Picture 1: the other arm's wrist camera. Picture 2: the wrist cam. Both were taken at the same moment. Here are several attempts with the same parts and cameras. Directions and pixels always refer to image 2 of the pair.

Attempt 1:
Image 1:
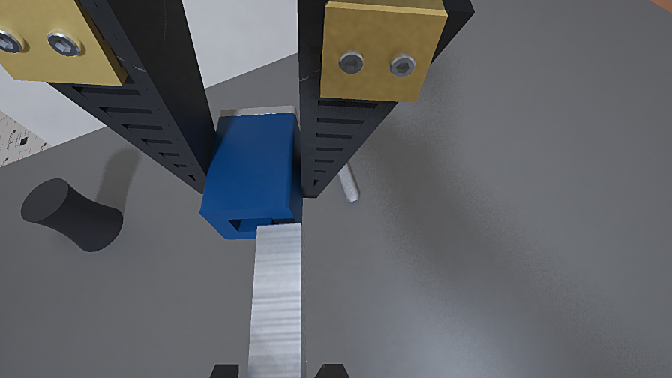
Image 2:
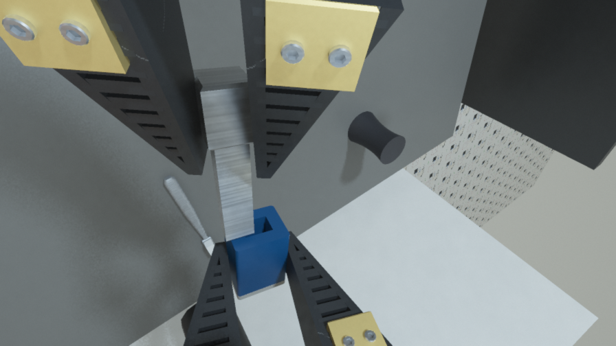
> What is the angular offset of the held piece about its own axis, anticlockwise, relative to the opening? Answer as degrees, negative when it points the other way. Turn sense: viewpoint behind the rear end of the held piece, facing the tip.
-0.6
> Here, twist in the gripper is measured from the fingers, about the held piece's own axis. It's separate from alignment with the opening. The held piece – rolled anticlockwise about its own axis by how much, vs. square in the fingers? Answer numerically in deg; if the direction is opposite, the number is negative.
23.8
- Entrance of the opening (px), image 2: (256, 226)
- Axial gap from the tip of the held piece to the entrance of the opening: 2.1 mm

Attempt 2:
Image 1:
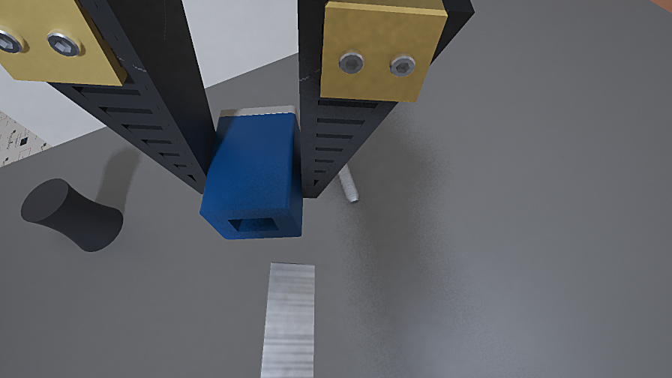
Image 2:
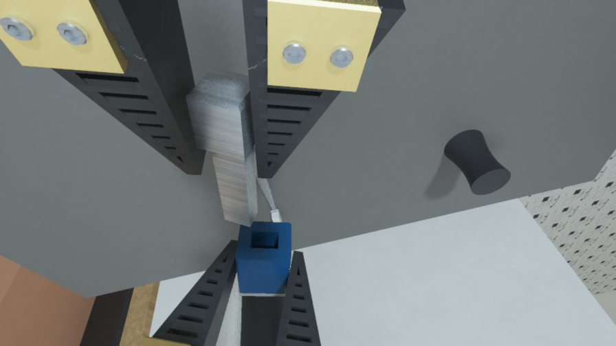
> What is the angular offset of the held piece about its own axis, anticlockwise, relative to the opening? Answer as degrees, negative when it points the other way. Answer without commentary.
-17.7
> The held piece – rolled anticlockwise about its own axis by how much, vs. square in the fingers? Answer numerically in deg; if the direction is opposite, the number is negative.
-17.6
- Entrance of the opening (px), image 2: (264, 239)
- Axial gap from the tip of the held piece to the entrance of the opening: 11.3 mm

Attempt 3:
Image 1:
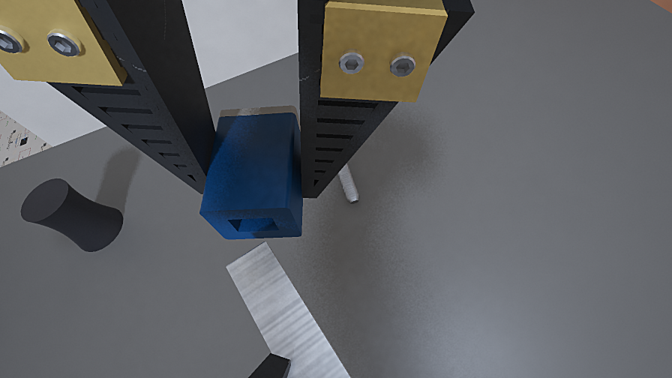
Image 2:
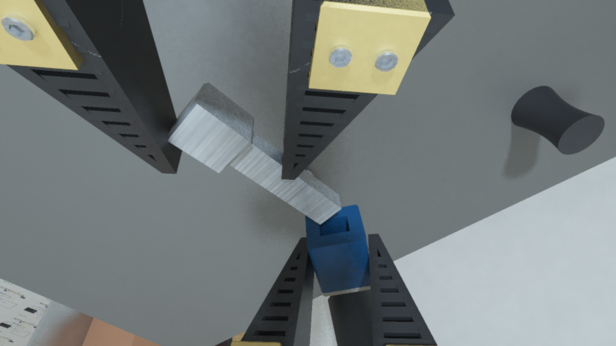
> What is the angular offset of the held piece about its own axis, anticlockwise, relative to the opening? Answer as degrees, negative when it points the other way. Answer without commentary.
0.0
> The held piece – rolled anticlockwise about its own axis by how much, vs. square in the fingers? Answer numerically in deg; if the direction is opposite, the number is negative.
0.6
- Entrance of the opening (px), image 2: (333, 225)
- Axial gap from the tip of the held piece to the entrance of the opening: 9.3 mm

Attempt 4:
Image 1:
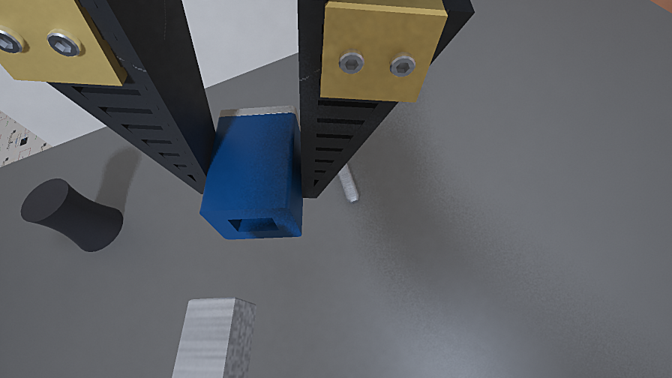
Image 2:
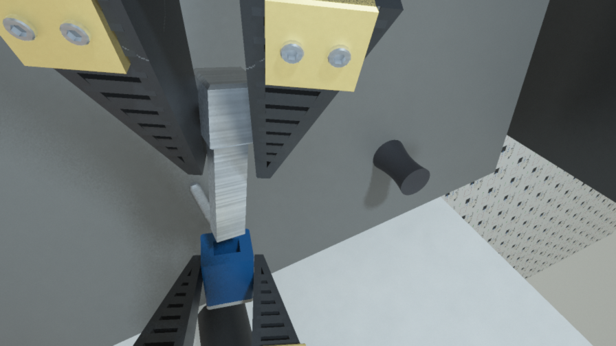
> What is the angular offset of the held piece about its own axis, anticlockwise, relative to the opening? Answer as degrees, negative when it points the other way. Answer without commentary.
15.5
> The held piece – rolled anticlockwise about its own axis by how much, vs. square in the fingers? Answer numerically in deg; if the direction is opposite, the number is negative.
28.5
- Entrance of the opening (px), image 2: (226, 246)
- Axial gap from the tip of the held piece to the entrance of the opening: 22.7 mm

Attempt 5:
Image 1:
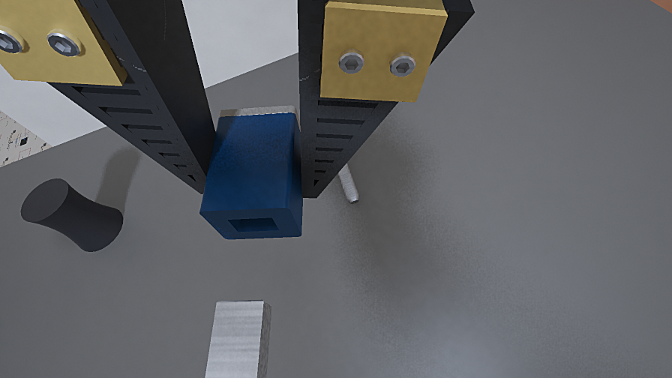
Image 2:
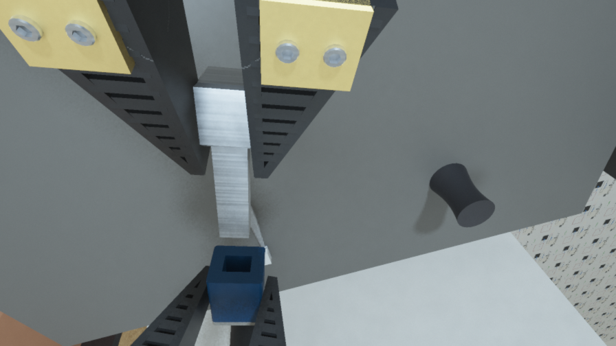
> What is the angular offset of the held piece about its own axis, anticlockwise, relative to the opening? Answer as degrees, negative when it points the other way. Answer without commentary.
0.0
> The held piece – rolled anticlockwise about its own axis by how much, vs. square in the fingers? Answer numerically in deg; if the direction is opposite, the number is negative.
0.0
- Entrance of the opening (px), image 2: (237, 263)
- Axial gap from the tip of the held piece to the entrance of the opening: 20.8 mm

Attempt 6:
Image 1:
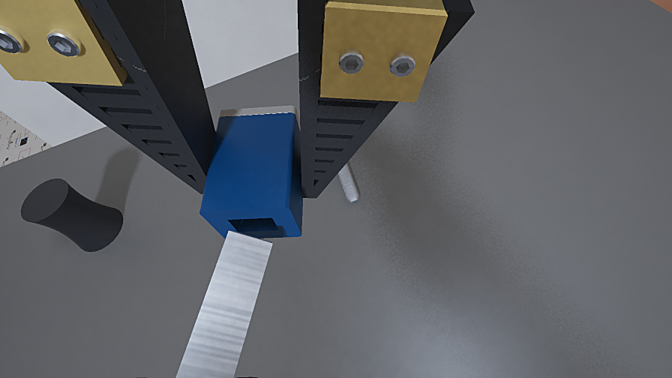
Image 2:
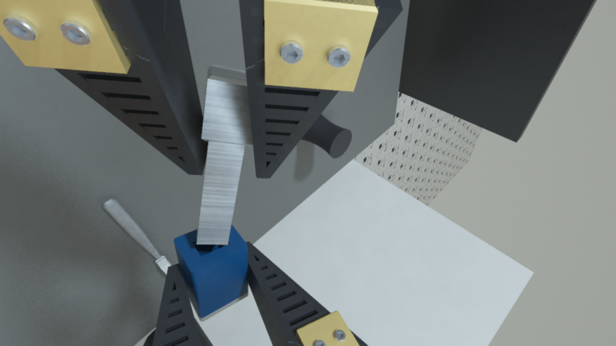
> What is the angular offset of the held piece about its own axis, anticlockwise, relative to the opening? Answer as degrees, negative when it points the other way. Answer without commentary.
-24.1
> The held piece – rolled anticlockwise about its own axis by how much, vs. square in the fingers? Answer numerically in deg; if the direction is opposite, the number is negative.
11.8
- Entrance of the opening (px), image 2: (210, 242)
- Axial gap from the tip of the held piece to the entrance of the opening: 5.1 mm
